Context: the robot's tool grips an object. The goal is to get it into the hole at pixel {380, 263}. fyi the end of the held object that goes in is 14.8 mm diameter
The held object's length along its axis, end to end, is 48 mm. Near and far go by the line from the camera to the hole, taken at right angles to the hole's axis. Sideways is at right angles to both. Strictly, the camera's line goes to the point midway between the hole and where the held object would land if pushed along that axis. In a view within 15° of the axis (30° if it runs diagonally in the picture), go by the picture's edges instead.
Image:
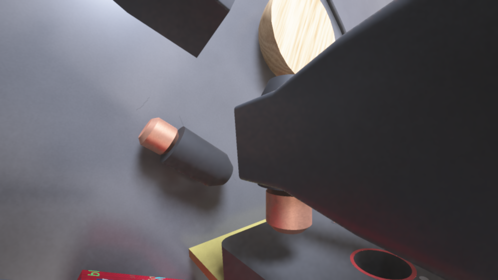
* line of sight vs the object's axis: 69°
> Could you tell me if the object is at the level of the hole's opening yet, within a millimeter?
no
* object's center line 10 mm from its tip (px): (288, 196)
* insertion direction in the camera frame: [0.07, 1.00, -0.01]
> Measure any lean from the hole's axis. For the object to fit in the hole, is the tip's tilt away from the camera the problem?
No
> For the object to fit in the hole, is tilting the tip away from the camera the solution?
Yes
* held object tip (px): (288, 227)
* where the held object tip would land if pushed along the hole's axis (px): (291, 262)
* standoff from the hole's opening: 11.5 mm
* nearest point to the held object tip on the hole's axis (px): (378, 225)
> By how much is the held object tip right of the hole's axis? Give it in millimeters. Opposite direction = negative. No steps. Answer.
-26.6
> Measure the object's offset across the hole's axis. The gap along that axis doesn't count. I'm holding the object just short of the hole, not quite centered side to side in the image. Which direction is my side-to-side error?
Leftward.
